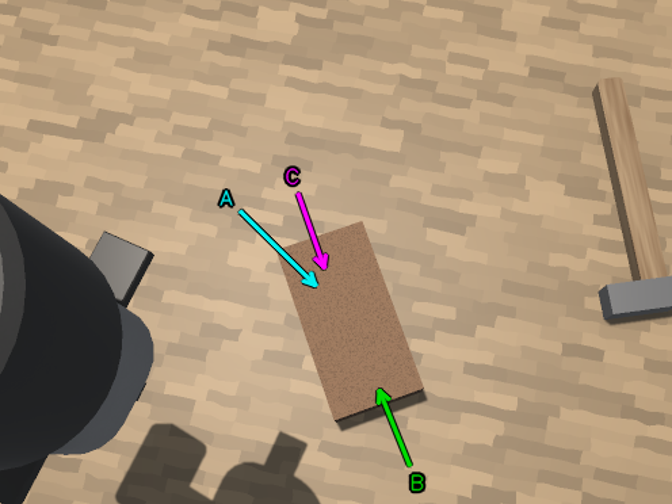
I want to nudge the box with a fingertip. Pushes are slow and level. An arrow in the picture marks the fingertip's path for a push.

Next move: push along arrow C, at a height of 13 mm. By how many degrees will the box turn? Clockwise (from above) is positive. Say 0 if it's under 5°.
0
